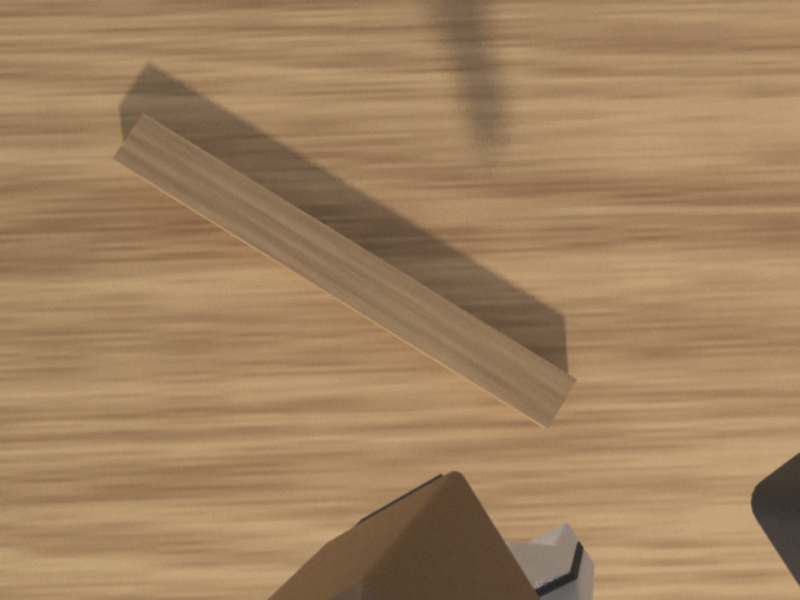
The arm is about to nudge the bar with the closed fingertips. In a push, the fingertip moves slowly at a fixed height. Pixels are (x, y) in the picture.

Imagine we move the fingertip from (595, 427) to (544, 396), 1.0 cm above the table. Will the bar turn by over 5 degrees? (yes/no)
no
